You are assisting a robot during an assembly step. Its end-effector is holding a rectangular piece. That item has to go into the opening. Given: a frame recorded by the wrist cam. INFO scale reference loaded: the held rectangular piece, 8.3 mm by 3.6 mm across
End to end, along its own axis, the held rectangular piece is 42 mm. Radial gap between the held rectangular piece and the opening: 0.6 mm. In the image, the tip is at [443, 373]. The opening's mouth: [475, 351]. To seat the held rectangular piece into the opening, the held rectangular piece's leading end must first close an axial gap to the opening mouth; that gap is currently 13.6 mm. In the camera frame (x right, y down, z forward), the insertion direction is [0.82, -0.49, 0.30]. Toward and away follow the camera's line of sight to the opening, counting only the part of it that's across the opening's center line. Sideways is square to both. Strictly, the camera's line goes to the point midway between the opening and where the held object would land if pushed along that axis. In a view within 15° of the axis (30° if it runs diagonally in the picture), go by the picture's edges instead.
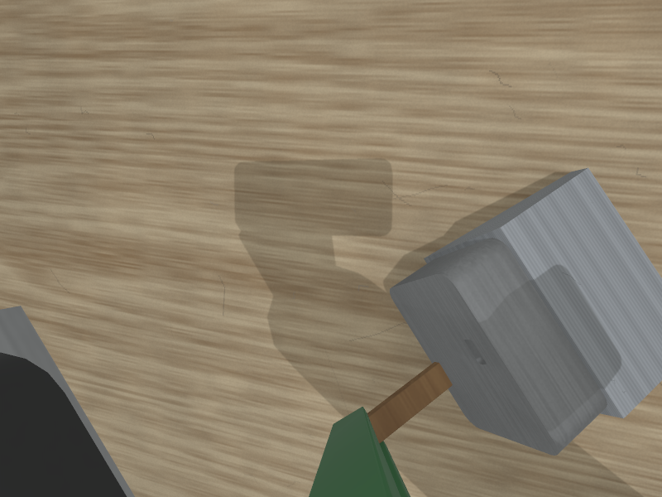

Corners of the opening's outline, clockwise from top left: [463, 339], [471, 339], [487, 364], [479, 364]
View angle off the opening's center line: 65.1°
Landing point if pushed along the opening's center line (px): [474, 349]
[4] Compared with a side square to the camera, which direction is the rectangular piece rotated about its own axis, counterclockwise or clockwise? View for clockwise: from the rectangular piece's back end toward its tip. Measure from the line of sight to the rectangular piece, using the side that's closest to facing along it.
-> Clockwise
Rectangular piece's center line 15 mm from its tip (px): [406, 402]
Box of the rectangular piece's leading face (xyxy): [433, 361, 453, 385]
